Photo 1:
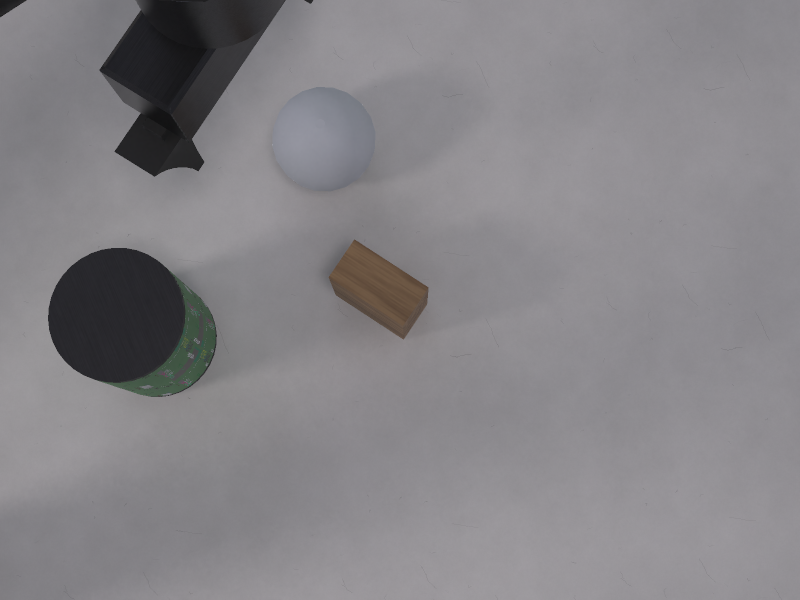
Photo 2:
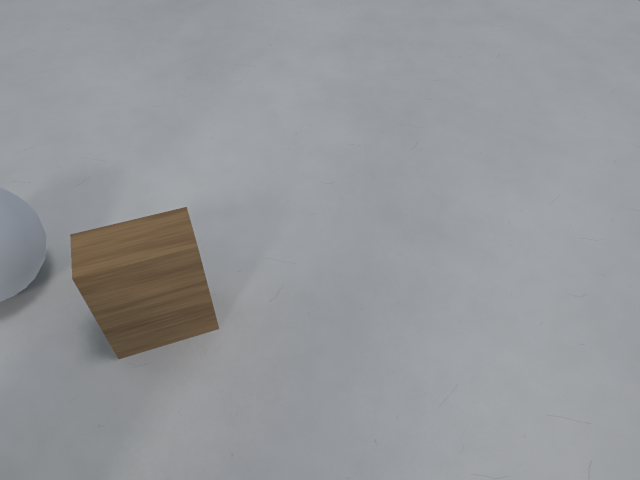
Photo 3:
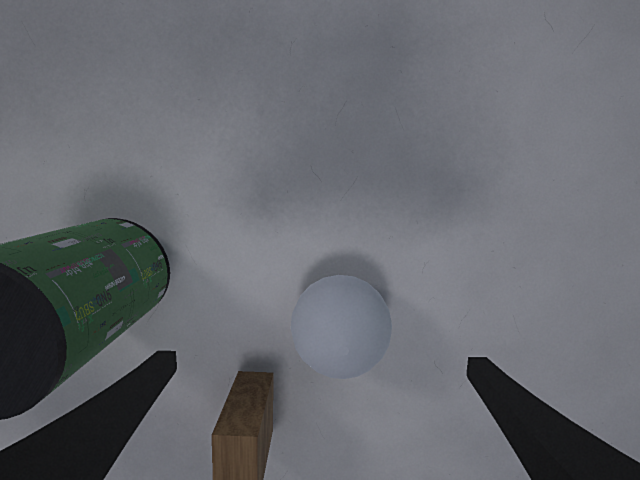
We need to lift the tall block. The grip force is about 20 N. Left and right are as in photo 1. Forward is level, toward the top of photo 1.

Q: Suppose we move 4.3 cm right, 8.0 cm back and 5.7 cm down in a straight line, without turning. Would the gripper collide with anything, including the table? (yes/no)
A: no
